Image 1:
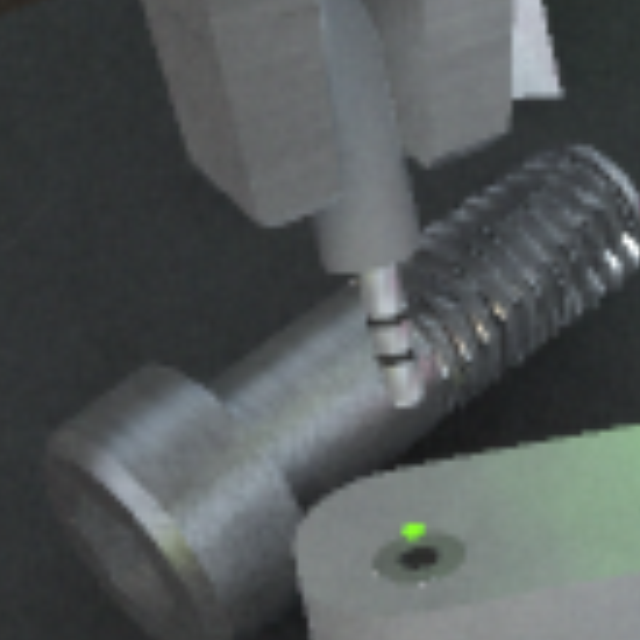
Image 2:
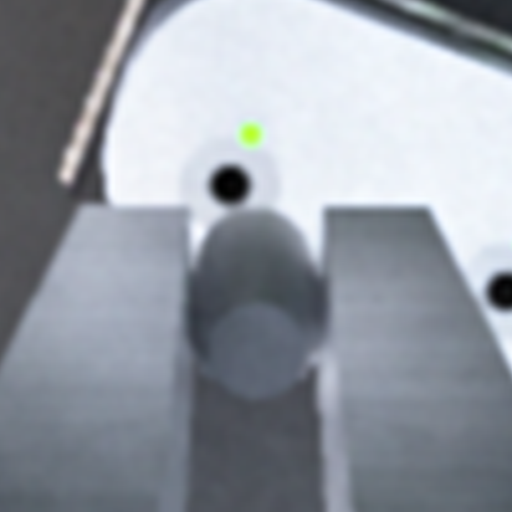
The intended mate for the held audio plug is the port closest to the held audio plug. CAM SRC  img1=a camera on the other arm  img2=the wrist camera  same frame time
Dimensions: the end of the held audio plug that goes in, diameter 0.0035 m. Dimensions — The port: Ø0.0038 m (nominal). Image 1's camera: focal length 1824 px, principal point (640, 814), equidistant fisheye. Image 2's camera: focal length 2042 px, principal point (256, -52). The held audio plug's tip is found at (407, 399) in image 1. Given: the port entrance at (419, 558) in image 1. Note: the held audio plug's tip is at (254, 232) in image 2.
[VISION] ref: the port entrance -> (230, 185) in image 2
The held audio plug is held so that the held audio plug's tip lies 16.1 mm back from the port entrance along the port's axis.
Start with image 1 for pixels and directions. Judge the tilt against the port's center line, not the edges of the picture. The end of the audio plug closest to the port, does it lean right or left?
It leans right.

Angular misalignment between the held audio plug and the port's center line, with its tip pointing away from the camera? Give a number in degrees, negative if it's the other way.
-2

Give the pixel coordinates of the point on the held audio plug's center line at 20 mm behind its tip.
(356, 186)

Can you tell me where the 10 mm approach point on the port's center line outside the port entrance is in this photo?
(402, 463)

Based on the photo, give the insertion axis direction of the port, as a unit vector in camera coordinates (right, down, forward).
[0.08, 0.75, 0.65]

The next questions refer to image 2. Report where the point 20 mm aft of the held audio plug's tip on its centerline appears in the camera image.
(255, 284)

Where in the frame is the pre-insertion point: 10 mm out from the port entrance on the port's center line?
(234, 211)

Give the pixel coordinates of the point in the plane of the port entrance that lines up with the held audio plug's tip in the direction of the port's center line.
(244, 189)

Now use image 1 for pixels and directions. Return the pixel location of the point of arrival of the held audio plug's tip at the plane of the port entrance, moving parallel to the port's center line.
(433, 554)

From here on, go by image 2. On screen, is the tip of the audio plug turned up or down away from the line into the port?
down

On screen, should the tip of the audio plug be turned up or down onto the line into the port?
up
